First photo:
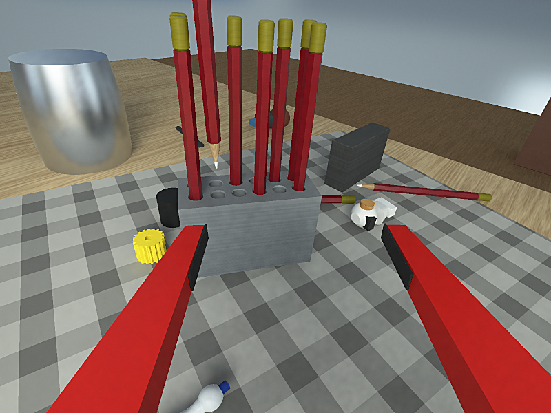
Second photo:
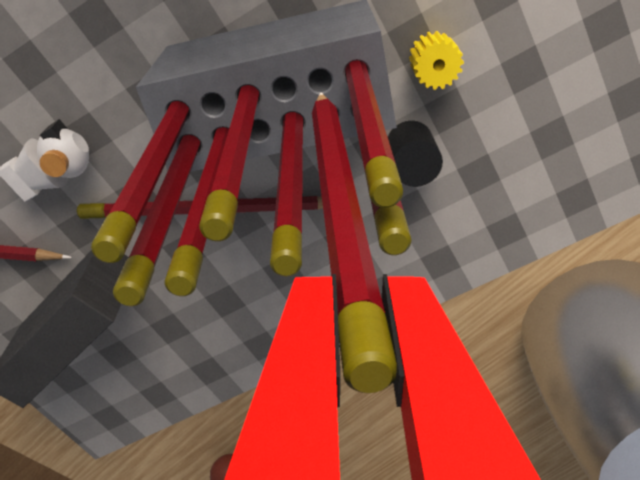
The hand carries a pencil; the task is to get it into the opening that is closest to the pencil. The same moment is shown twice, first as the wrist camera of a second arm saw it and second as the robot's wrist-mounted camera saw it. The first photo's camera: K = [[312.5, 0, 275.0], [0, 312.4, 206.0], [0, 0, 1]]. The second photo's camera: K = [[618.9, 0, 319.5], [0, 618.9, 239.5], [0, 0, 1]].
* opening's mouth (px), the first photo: (218, 194)
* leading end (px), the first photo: (216, 168)
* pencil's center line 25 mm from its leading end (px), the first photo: (213, 130)
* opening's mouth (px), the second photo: (320, 81)
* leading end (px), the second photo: (321, 94)
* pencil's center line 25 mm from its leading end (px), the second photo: (325, 116)
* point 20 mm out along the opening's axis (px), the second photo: (321, 97)
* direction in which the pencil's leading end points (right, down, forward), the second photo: [-0.05, -0.49, 0.87]
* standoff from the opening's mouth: 20.8 mm
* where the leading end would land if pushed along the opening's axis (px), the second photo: (319, 76)
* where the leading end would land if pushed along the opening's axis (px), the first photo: (217, 195)
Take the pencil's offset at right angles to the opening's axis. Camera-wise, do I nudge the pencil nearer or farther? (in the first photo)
farther
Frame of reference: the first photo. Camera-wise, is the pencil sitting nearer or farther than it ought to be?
nearer
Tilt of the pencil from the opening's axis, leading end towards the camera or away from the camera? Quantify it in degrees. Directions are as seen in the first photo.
1° away
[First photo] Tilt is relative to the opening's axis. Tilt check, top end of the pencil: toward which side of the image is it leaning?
Left
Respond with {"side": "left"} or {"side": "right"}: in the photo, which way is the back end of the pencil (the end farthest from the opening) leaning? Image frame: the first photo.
{"side": "left"}
